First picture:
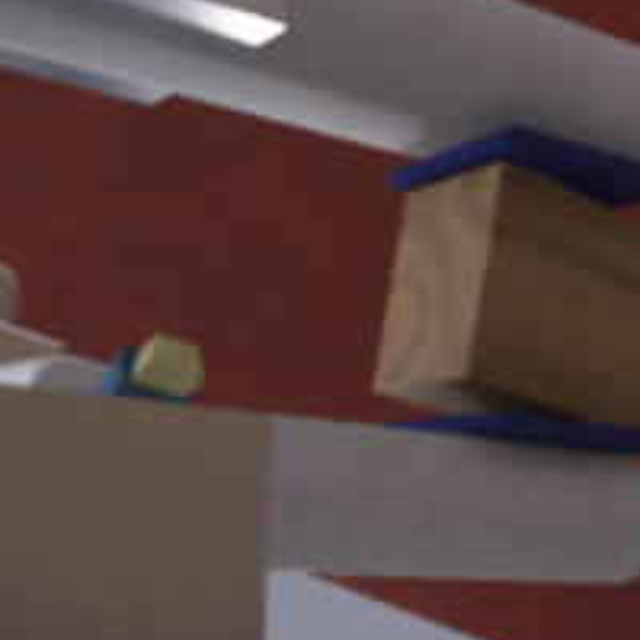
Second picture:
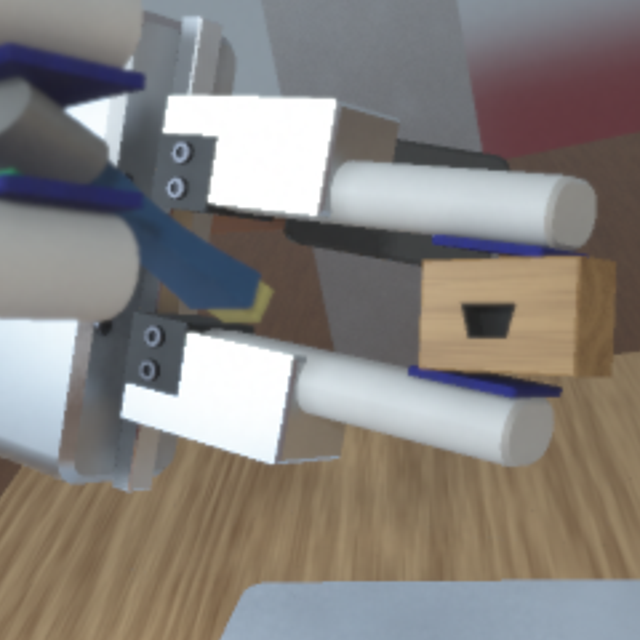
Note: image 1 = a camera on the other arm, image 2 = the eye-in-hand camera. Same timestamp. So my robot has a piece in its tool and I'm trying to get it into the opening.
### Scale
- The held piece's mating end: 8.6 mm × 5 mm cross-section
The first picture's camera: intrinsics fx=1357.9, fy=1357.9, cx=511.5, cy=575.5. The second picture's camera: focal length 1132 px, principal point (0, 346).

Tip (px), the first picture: (177, 355)
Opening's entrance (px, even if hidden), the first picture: (491, 318)
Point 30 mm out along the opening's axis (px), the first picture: (343, 346)
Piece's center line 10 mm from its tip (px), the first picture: (147, 385)
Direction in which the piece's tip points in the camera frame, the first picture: [0.62, -0.32, -0.71]
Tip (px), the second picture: (246, 307)
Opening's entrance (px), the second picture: (487, 320)
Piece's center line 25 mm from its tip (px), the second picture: (147, 234)
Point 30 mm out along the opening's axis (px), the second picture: (402, 315)
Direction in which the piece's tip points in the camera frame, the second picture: [0.67, 0.37, 0.64]
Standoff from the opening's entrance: 63.4 mm
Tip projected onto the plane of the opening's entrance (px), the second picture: (452, 320)
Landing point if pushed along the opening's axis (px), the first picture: (441, 298)
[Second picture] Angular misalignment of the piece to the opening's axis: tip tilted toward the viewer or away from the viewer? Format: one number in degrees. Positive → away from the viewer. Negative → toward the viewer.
0.3
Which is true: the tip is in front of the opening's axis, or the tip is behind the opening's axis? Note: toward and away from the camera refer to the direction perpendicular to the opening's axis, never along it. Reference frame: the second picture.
Behind
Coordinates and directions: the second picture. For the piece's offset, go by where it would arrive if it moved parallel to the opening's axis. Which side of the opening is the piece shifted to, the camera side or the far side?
The far side, 6.6 mm.
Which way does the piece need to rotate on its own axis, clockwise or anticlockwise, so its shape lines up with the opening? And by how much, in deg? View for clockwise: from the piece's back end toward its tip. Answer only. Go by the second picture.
1.4° clockwise
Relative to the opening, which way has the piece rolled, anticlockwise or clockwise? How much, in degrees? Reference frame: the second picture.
1.4° anticlockwise
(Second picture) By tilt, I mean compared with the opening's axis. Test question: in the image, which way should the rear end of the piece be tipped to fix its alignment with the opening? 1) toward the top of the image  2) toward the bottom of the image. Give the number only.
2
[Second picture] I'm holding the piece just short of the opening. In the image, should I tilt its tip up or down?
Up
